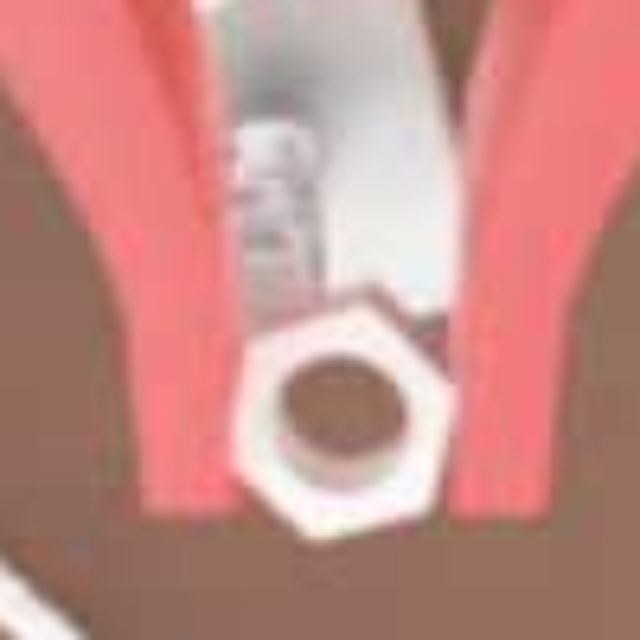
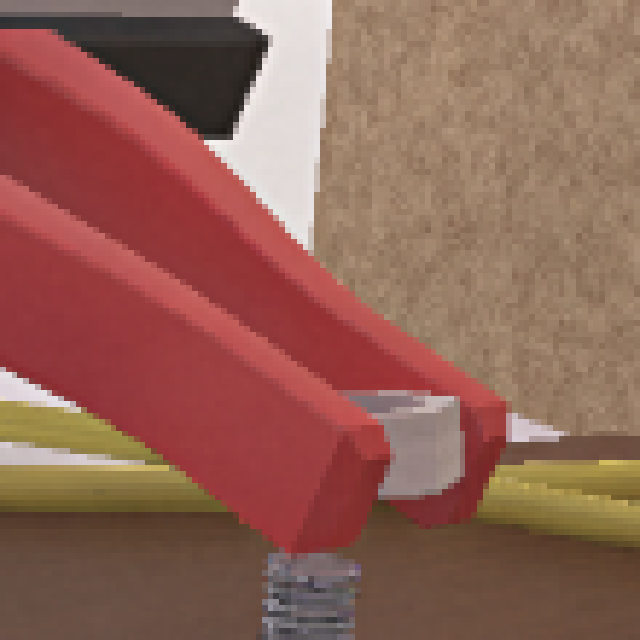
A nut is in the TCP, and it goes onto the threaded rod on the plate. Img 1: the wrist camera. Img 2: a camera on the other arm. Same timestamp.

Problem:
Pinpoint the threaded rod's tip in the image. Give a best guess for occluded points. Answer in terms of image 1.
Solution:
(265, 315)
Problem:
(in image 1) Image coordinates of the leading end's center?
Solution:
(347, 391)
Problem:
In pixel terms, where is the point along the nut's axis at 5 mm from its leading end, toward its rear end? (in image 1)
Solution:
(342, 416)
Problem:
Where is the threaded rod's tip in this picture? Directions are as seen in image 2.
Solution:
(312, 561)
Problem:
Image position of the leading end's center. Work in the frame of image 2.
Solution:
(377, 484)
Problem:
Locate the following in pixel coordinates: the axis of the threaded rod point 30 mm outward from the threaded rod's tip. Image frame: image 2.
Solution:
(344, 206)
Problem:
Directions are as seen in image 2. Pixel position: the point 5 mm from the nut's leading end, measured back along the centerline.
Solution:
(374, 425)
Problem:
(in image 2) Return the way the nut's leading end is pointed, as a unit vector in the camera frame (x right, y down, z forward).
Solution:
[0.06, 1.00, -0.01]
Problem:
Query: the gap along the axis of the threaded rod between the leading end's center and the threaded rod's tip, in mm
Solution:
6.4 mm
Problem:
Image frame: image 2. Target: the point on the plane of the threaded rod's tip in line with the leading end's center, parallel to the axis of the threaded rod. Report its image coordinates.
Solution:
(371, 559)
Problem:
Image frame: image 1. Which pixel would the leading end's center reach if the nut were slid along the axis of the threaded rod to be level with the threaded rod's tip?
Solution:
(347, 347)
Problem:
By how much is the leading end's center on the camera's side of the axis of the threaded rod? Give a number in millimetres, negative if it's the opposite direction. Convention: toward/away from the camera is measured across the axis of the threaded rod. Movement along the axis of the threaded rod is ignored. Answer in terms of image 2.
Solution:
-3.2
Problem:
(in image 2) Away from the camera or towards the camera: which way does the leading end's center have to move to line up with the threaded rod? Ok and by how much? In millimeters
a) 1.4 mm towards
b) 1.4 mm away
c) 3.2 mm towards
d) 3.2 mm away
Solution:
c
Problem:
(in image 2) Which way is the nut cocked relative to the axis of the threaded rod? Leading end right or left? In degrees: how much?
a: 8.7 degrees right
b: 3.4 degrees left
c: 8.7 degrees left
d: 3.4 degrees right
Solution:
a
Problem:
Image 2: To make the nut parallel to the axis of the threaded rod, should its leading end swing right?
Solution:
no
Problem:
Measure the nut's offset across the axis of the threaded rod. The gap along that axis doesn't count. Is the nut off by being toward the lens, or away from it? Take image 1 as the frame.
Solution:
Away from the lens, 2.0 mm.
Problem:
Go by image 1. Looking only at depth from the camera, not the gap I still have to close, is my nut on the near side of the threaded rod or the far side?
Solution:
It's on the far side.
